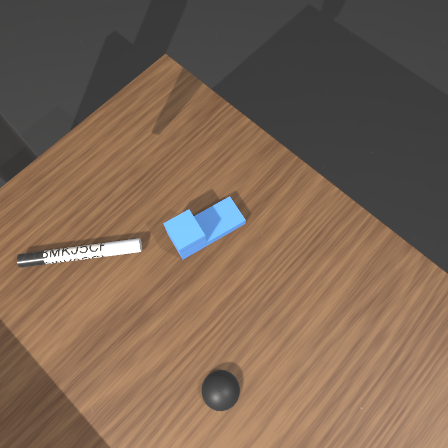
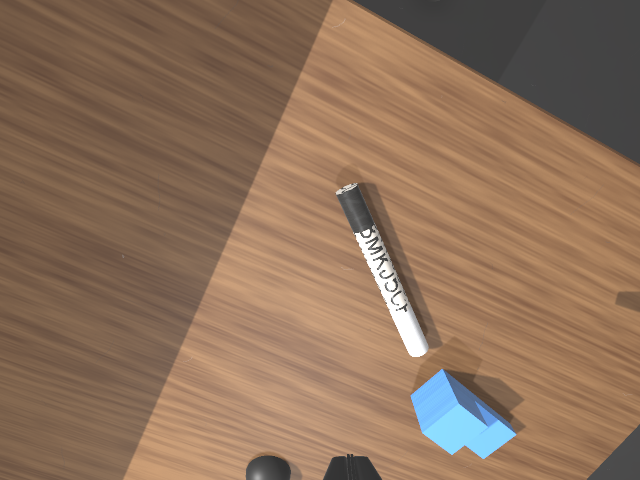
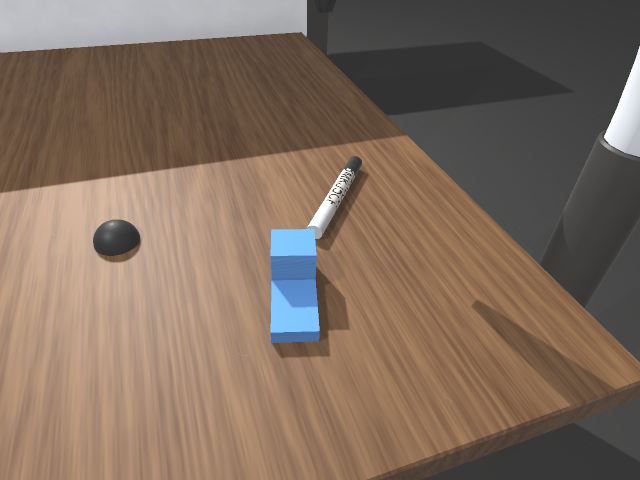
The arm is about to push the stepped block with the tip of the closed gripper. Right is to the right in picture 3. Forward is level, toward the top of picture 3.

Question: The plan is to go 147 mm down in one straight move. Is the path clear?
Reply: Yes.
